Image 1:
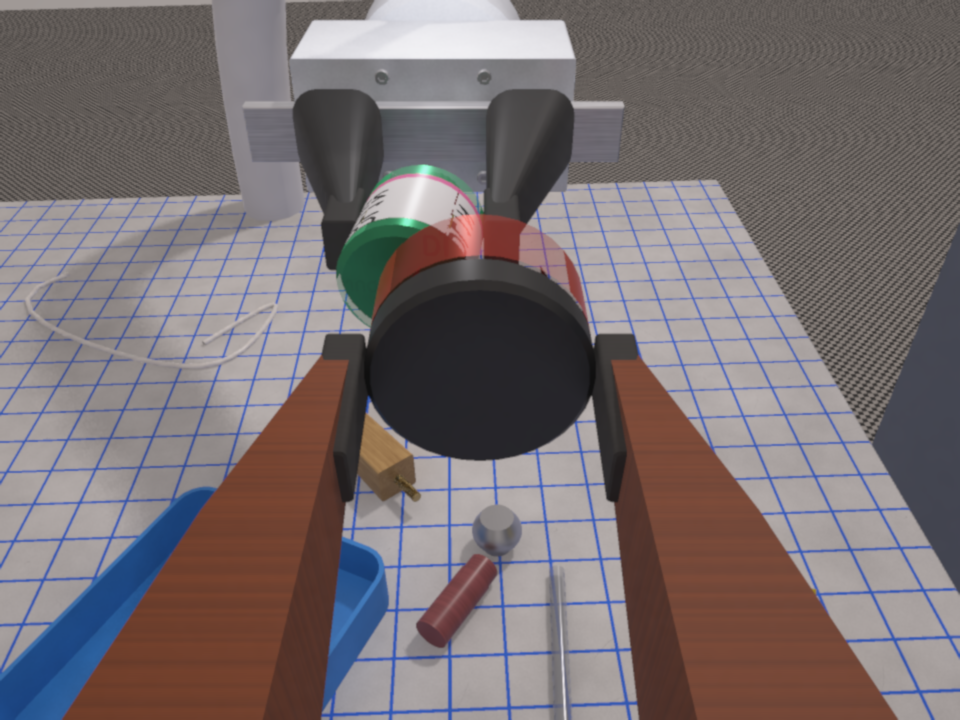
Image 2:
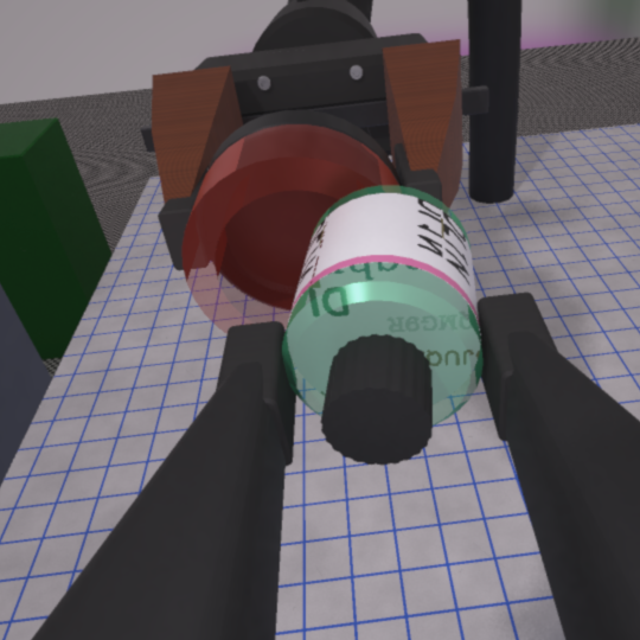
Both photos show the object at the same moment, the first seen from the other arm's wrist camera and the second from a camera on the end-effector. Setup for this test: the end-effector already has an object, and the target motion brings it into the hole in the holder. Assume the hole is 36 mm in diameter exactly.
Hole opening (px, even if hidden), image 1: (479, 307)
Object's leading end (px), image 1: (400, 289)
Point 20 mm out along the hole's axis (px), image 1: (479, 264)
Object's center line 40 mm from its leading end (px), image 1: (429, 212)
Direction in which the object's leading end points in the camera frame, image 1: [-0.12, 0.61, -0.78]
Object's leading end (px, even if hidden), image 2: (390, 256)
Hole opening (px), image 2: (301, 269)
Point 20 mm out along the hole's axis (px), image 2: (298, 325)
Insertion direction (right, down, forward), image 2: [-0.07, -0.64, 0.77]
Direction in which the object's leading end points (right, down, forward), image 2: [0.05, -0.65, 0.76]
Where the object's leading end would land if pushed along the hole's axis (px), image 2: (389, 247)
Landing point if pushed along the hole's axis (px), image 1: (399, 297)
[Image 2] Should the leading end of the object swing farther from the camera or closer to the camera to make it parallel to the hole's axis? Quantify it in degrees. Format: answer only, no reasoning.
0 degrees
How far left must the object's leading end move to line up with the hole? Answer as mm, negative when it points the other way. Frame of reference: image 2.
18.7
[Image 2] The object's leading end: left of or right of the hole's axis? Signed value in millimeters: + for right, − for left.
18.7
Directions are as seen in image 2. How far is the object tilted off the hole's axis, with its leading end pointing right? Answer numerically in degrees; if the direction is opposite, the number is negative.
7
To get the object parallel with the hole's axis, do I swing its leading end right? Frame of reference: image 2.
No
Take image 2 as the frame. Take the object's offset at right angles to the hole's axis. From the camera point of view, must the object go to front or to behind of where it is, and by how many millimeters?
To behind, 4.6 mm
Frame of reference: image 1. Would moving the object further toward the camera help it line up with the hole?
No
